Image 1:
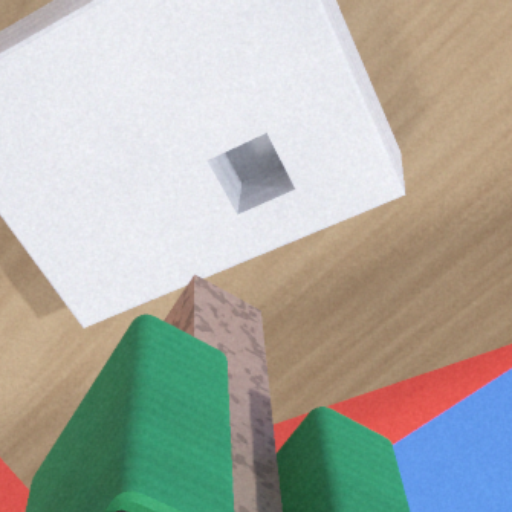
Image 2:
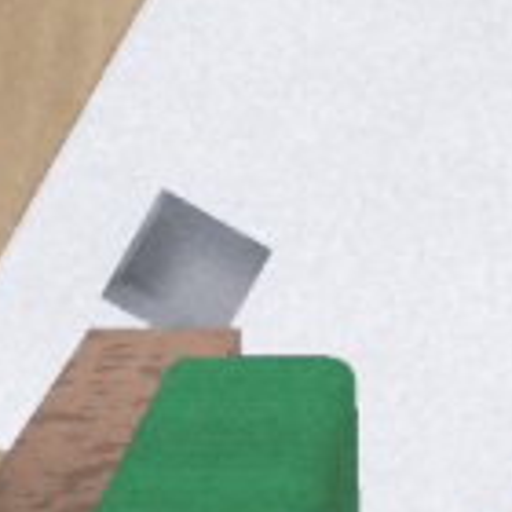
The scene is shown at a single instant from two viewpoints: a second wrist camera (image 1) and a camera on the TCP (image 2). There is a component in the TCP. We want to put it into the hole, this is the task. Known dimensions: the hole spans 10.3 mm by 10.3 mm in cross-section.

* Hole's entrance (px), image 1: (251, 175)
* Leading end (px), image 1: (207, 322)
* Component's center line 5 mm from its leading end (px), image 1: (208, 343)
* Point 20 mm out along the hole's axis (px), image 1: (243, 242)
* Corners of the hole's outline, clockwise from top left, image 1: (206, 160), (266, 132), (295, 189), (237, 214)
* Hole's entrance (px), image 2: (186, 273)
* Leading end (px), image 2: (168, 398)
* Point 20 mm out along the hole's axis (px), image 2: (152, 307)
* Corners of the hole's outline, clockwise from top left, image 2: (161, 186), (273, 250), (210, 360), (99, 297)
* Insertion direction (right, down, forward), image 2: [-0.02, -0.08, 1.00]
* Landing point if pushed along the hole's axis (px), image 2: (241, 299)
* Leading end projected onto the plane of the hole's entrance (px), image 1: (235, 149)

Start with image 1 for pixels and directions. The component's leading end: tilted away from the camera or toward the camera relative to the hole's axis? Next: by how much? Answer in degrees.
Away, 6.7°

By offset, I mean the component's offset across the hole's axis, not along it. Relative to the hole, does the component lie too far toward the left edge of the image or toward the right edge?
It lies too far toward the left edge.

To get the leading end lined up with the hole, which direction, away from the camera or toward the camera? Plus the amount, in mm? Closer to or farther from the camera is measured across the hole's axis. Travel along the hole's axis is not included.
Away, 3.8 mm

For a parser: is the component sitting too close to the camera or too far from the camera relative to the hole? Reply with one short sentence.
It is too close to the camera.

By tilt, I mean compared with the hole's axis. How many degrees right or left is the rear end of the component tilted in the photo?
5.0° right.

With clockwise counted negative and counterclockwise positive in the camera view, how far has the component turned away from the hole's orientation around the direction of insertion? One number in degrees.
+30.4°

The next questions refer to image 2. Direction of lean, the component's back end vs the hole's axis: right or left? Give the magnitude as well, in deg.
Left, 1.7°

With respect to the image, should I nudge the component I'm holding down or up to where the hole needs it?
up

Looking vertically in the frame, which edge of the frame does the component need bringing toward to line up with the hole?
The top edge
